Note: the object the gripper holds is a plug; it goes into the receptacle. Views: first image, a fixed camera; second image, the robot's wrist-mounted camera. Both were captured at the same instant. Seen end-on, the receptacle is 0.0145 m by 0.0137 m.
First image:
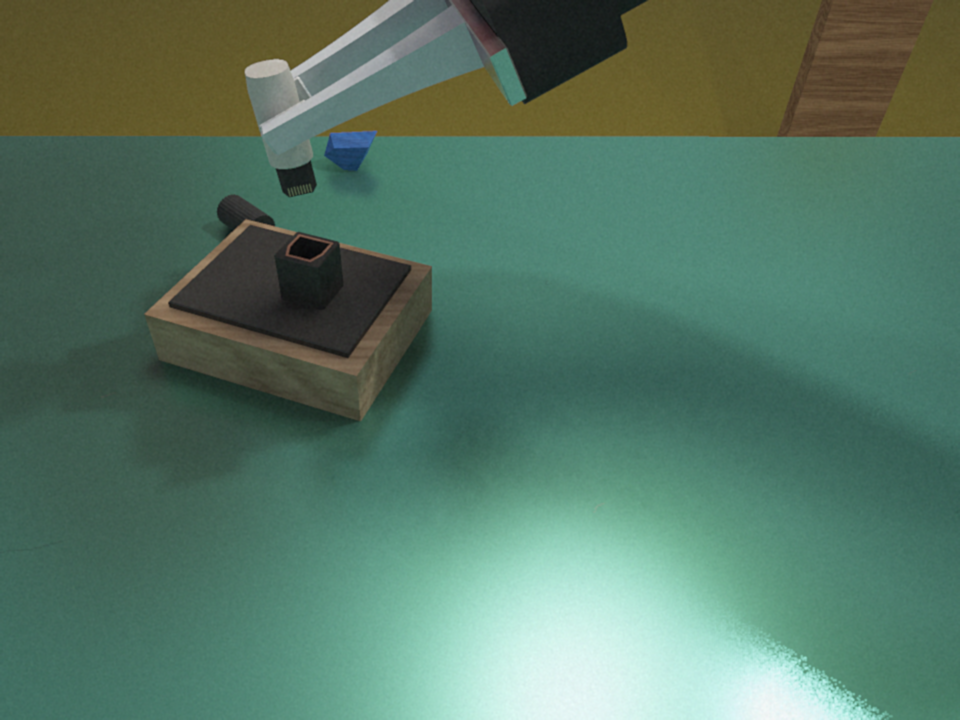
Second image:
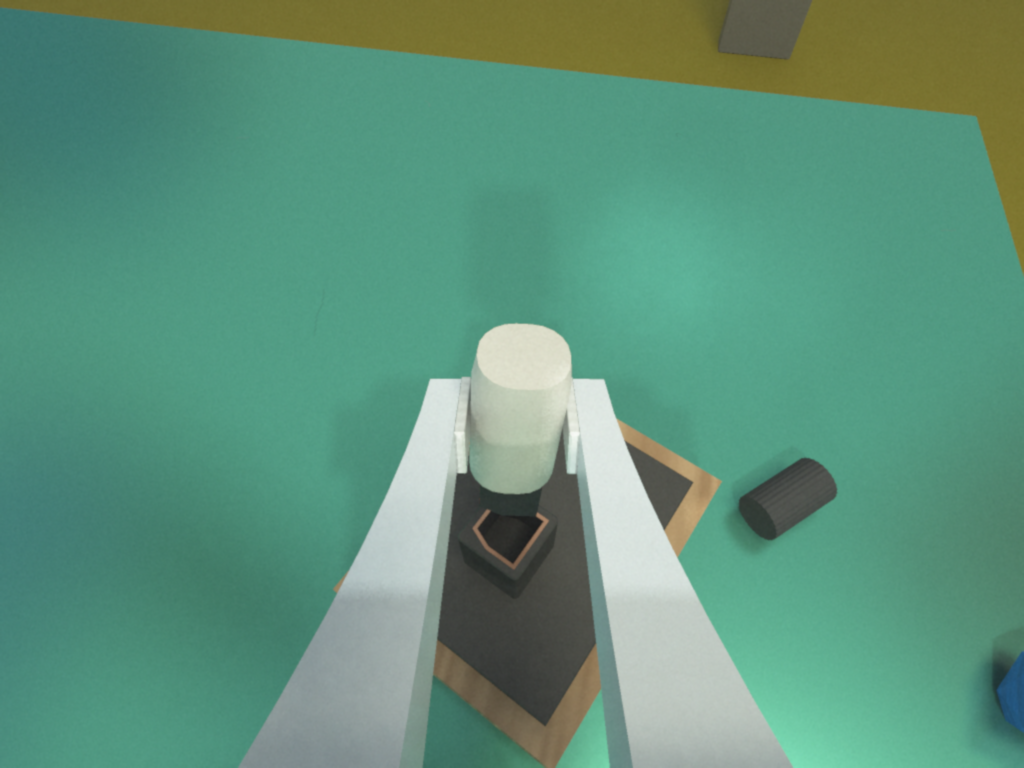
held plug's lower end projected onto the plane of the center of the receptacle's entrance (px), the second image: (509, 528)

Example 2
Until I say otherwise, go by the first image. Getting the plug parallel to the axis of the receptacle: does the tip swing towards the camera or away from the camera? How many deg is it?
4° away

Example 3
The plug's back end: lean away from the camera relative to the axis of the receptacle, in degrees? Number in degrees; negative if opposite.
4
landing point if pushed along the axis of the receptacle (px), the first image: (307, 248)

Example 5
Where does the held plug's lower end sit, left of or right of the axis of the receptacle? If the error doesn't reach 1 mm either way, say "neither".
neither

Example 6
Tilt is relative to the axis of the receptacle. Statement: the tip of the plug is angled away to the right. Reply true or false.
true

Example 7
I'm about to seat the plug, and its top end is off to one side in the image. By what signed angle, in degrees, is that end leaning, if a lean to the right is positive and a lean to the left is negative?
-7°
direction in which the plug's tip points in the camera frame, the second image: [-0.06, 0.62, 0.78]
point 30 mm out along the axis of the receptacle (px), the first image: (298, 185)
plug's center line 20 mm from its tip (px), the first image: (286, 140)
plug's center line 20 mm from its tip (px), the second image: (513, 442)
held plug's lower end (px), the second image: (507, 489)
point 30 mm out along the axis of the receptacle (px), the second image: (506, 486)

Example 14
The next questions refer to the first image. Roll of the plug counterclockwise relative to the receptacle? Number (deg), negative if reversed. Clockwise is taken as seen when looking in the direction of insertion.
35

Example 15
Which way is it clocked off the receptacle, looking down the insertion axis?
Counterclockwise
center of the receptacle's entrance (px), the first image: (307, 248)
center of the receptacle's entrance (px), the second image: (508, 528)
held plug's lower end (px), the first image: (299, 187)

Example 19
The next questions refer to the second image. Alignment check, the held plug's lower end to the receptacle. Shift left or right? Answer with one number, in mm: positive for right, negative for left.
-0.2
